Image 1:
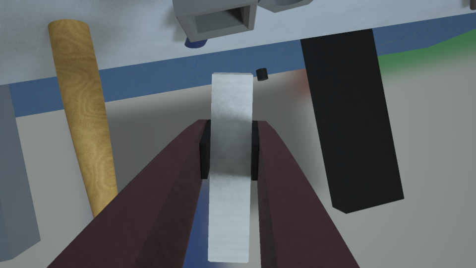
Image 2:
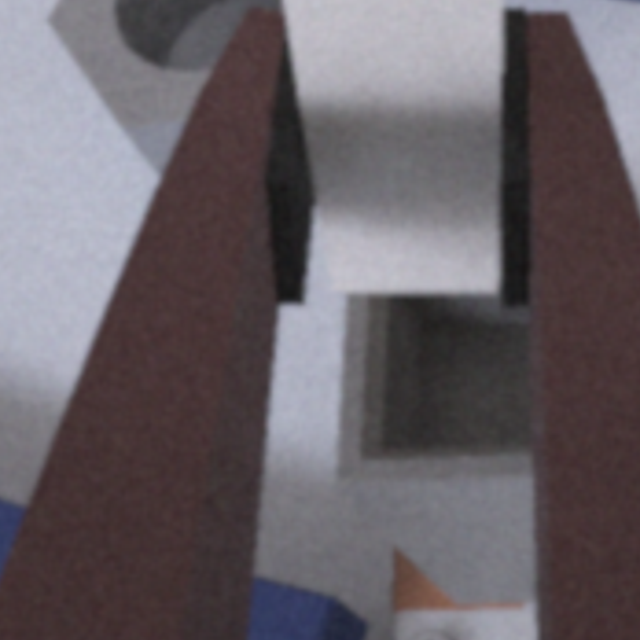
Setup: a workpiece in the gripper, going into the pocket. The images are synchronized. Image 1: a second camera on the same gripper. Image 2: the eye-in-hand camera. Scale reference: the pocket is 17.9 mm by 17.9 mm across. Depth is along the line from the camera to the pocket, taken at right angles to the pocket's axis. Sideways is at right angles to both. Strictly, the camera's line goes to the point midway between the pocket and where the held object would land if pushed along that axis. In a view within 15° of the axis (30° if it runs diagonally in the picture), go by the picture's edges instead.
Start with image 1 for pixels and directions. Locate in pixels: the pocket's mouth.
(219, 24)
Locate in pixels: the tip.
(233, 76)
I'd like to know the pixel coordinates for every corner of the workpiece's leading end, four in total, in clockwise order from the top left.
(214, 72), (250, 73), (250, 79), (218, 79)
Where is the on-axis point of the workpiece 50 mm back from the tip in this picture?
(230, 208)
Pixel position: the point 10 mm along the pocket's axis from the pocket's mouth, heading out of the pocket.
(225, 52)
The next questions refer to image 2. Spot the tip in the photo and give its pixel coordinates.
(416, 223)
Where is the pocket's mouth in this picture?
(471, 355)
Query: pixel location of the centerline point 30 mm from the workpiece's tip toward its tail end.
(405, 65)
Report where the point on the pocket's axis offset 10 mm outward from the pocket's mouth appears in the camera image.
(447, 318)
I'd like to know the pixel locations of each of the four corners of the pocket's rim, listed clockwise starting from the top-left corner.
(384, 277), (563, 265), (564, 435), (376, 444)
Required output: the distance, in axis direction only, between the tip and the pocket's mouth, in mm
18 mm
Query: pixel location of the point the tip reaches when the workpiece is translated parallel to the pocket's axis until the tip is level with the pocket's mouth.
(460, 295)
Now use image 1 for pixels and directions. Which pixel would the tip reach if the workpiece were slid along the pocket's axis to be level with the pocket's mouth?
(224, 30)
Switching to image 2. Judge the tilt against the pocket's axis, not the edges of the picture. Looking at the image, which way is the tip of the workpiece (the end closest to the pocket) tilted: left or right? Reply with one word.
left
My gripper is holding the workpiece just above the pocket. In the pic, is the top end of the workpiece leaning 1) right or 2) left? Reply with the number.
1
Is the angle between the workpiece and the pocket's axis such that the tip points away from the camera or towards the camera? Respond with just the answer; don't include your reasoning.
Away
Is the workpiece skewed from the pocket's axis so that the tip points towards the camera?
No
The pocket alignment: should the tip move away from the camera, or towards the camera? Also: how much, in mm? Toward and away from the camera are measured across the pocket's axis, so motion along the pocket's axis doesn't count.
Towards, 6 mm
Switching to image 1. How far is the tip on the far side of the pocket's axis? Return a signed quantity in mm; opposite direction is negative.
6
